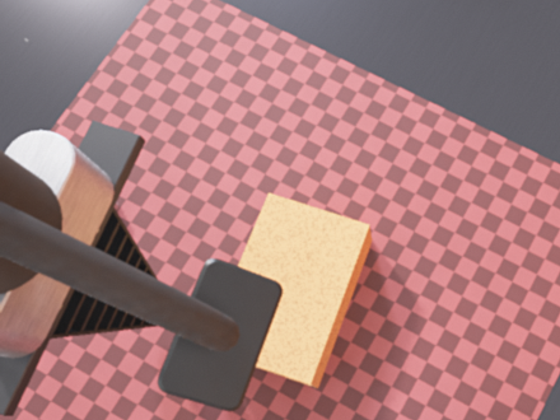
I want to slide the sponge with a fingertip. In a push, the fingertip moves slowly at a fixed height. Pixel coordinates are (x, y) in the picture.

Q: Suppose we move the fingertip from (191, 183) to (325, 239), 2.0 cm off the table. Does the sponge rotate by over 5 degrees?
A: Yes.
